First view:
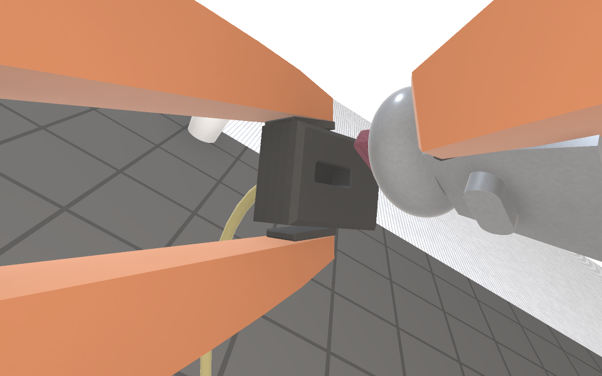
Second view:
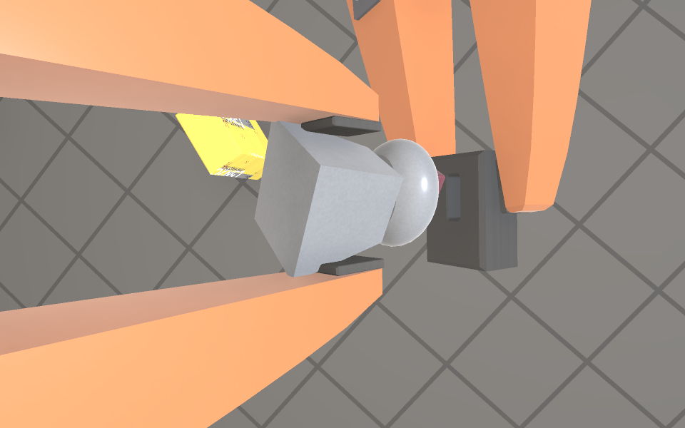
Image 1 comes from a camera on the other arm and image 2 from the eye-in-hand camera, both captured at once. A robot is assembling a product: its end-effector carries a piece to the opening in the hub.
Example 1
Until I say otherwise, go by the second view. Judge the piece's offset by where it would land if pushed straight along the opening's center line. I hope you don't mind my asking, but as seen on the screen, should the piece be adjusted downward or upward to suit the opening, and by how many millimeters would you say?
Downward, 1.6 mm

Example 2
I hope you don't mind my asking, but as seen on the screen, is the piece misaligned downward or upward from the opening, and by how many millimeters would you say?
Upward, 1.6 mm

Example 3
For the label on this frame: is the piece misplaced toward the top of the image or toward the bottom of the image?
Top

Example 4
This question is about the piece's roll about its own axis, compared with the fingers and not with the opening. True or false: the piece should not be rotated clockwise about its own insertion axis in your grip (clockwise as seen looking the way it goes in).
True

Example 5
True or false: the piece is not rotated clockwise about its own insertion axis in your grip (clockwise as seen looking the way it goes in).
False

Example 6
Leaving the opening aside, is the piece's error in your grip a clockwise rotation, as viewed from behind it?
Yes

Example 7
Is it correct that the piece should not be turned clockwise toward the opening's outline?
Yes

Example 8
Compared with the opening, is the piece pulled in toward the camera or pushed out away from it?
Pulled in

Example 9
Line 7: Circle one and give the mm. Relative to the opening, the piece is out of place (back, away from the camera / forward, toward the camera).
Forward, toward the camera, 4.4 mm

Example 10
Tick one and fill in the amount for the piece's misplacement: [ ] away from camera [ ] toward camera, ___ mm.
Toward camera, 4.4 mm
